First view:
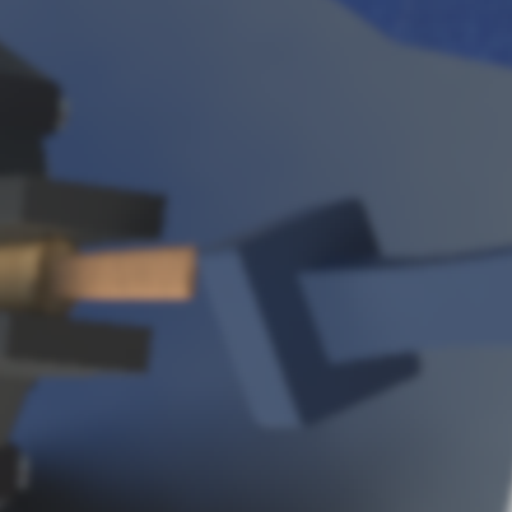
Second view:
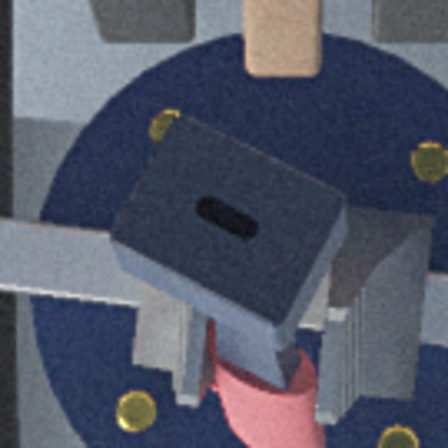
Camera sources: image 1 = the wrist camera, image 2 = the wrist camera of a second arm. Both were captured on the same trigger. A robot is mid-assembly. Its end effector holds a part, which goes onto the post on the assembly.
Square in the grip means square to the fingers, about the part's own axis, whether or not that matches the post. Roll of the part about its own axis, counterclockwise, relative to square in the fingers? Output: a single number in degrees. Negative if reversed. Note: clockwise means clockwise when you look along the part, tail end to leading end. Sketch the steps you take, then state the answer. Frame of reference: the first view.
Across its leading end, its midline runs from (252, 227) to (316, 400)
Square in the fingers, that would run from (282, 221) to (287, 407)
So it's rolled about 21° counterclockwise
So: 21
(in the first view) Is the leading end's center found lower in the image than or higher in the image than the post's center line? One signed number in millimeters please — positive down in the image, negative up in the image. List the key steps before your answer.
Leading end at (284, 314), post at (191, 271)
Gap along the axis ≈ 28.5 mm
Pushed straight on, it lands at (161, 313)
Its miss has a component of 41.3 px down in the image
Scale that way ≈ 10.26 px/mm
Offset = 41.3 / 10.26 = 4.0 mm
So: 4.0
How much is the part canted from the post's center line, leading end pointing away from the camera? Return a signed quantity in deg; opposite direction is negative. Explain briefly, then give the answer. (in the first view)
Leading end at (284, 314)
30 mm back along its center line: (470, 298)
If it were straight, that would be at (466, 315)
The difference has a component of 3.9 px farther from the camera
At about 12.45 px/mm, that's 3.9 / 12.45 = 0.3 mm
Its tail end leans asin(0.3 / 30) = 1° that way, so its leading end points closer to the camera
So: -1
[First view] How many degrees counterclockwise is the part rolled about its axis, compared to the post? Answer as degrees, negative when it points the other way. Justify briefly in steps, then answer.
Across its leading end, its midline runs from (252, 227) to (316, 400)
Matched to the post, that would run from (292, 222) to (277, 407)
So it's rolled about 28° counterclockwise
So: 28
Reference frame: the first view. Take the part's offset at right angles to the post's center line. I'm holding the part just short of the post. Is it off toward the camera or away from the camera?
It's off toward the camera.
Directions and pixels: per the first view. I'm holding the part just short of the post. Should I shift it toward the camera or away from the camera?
I should shift it away from the camera.
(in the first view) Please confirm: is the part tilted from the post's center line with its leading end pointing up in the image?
No
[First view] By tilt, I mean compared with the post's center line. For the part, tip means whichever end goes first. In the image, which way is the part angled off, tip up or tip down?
Tip down
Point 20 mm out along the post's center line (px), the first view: (276, 267)
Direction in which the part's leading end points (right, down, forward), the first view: [-0.41, 0.09, 0.91]
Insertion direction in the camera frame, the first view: [-0.40, 0.05, 0.91]
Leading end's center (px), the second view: (227, 217)
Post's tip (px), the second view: (283, 65)
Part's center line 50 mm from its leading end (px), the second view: (258, 354)
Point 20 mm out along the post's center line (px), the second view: (283, 152)
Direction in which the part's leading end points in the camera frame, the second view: [-0.08, -0.37, -0.92]
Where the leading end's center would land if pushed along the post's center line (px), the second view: (218, 103)
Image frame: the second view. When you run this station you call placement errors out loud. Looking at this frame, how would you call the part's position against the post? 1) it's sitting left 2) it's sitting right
1
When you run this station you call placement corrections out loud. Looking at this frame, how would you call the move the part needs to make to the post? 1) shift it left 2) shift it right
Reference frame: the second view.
2
